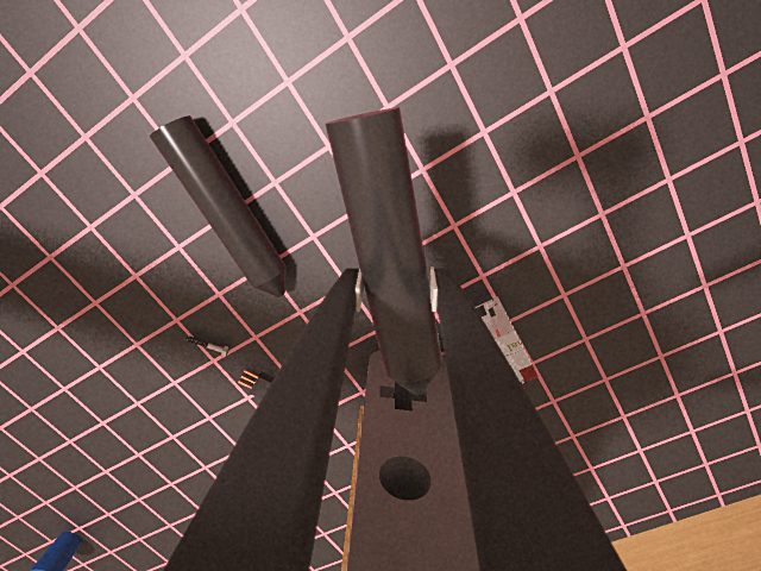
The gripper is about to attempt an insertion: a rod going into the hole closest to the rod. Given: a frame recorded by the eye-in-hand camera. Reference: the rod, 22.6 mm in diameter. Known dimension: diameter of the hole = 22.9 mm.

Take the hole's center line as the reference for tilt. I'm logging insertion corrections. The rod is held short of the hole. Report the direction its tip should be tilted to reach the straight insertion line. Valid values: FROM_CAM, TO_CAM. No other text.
TO_CAM

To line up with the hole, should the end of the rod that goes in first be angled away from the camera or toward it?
toward

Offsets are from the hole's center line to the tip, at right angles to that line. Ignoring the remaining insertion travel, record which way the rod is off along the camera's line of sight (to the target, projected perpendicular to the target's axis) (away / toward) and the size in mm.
Away, 2.7 mm

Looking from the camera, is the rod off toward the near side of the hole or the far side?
Far side

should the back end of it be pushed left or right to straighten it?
right

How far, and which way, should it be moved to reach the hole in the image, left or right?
1.1 mm right

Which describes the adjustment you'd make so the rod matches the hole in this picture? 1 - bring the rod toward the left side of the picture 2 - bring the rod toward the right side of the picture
2

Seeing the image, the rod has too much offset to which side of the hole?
The left
